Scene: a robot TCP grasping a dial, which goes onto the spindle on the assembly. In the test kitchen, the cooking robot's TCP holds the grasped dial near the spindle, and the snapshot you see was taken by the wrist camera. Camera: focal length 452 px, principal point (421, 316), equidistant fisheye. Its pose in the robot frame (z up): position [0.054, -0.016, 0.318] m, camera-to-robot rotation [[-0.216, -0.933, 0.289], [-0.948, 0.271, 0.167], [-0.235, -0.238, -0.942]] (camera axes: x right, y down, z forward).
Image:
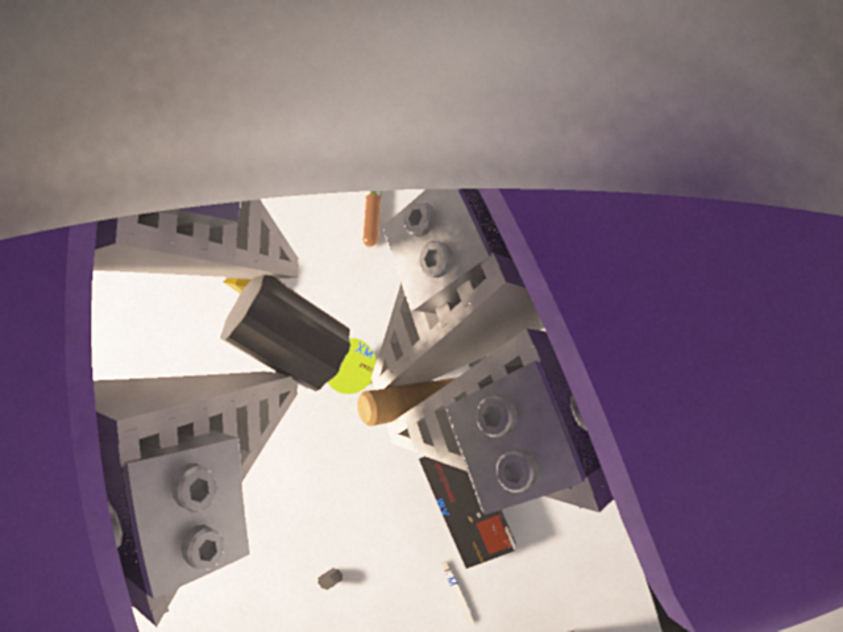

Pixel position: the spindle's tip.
(363, 409)
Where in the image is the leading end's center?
(328, 358)
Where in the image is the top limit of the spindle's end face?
(361, 395)
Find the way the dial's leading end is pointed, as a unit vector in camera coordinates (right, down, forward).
[0.69, 0.51, 0.51]
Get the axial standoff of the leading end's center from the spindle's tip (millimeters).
5.7 mm
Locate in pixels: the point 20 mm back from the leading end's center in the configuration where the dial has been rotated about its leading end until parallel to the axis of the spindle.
(227, 367)
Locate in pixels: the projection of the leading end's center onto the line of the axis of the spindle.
(337, 413)
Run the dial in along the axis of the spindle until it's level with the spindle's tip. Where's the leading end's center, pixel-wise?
(354, 356)
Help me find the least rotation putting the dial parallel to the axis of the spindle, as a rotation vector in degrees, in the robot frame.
[-12, -23, 20]
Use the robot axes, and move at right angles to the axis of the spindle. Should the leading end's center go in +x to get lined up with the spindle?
No
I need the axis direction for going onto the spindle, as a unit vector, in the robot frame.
[0.03, -0.67, -0.74]
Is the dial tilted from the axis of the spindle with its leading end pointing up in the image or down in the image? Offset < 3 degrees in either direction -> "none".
Down
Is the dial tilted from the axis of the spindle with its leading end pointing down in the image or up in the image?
Down
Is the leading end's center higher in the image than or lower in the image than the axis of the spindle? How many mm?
Higher, 10.6 mm
